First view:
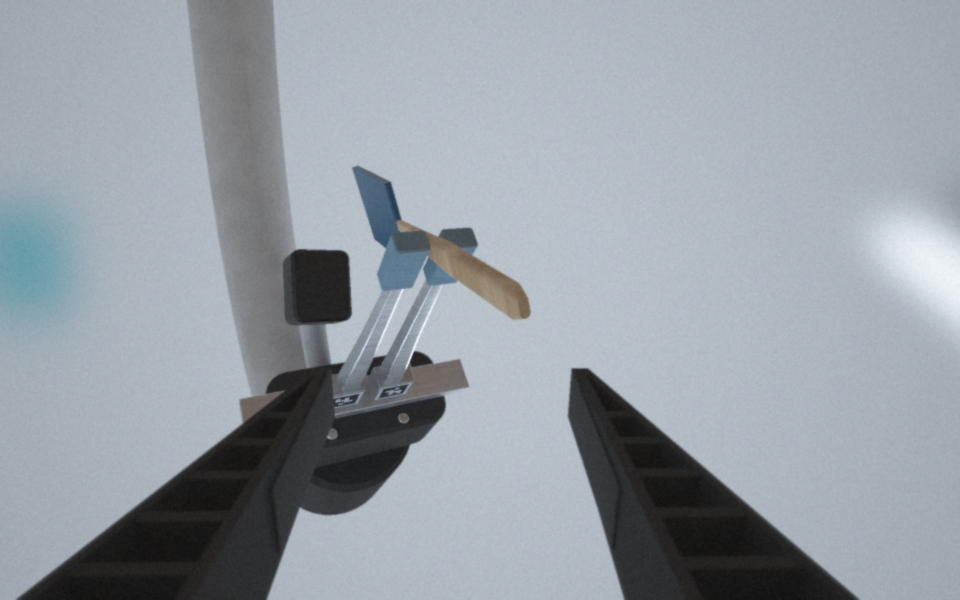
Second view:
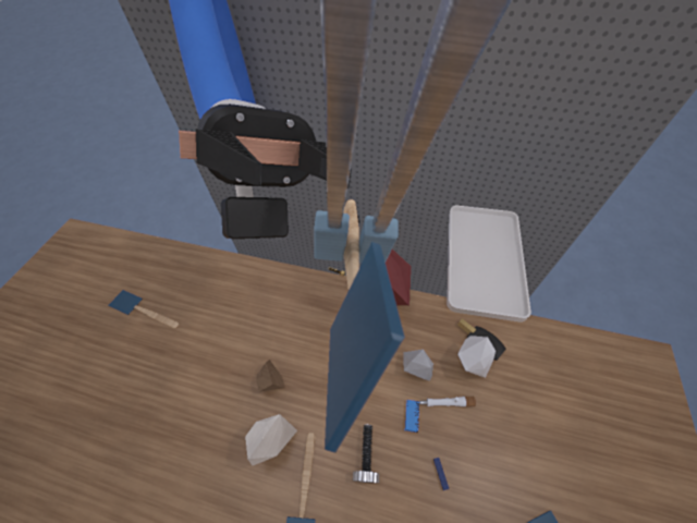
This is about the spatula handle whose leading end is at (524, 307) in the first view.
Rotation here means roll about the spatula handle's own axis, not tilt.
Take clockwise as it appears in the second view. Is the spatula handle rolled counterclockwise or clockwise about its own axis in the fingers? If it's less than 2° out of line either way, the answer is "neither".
Clockwise
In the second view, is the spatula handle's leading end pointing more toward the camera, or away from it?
Away
